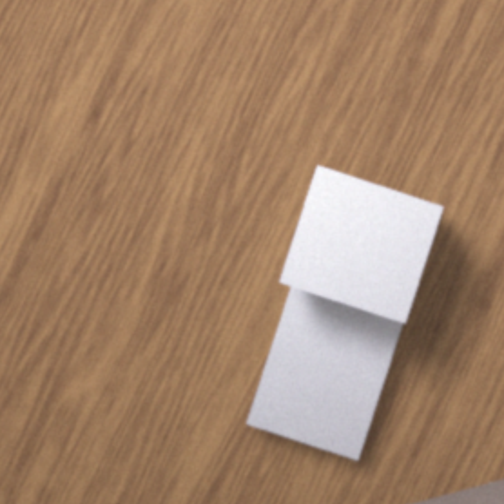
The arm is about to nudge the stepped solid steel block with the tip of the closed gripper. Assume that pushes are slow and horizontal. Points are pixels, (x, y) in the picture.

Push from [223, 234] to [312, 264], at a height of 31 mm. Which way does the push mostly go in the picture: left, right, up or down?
right

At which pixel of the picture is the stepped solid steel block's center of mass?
[355, 277]

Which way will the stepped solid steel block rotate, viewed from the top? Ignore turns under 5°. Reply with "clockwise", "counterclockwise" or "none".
none
